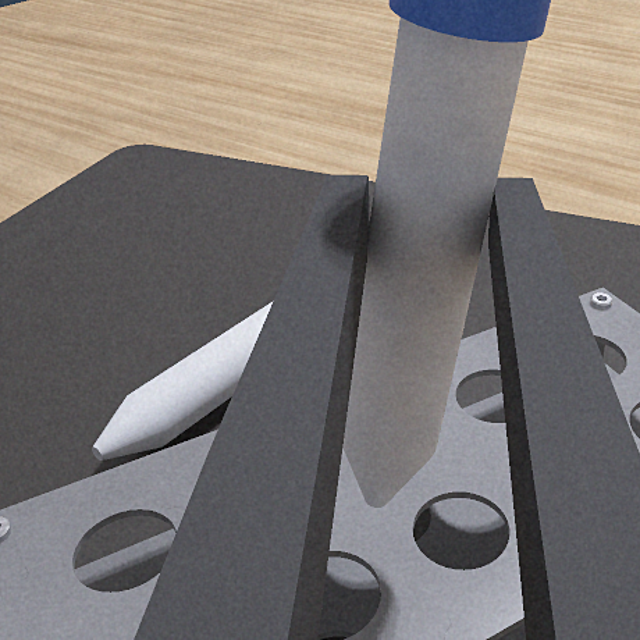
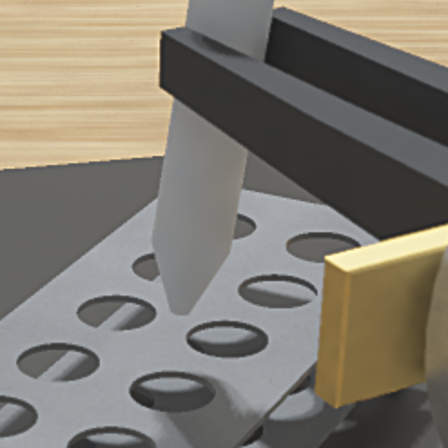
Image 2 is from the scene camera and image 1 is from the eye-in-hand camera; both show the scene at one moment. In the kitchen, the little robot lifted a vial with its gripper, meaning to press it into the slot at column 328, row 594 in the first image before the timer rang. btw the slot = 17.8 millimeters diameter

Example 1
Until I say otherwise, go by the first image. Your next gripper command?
Tilt the vial's top 8° left, pivoting on its tip. Move the vial 8.8 mm left and 8.9 mm closer to the camera. Then push it straight in.
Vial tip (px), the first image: [376, 498]
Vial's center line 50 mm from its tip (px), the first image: [422, 252]
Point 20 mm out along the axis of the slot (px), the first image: [322, 510]
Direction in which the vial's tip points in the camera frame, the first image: [-0.16, 0.87, 0.47]
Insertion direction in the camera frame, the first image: [-0.01, 0.87, 0.49]
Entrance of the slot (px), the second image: [172, 391]
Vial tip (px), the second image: [179, 312]
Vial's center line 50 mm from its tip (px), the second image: [218, 78]
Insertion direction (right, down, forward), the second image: [0.04, 0.86, 0.50]
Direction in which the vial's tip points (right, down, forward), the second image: [-0.09, 0.89, 0.44]
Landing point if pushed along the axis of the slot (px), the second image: [178, 363]
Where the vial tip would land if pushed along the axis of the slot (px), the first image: [377, 546]
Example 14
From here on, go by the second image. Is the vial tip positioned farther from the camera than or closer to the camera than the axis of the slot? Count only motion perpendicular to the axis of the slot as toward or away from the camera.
Farther
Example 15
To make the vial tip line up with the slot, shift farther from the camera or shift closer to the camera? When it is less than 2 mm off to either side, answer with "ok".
Closer
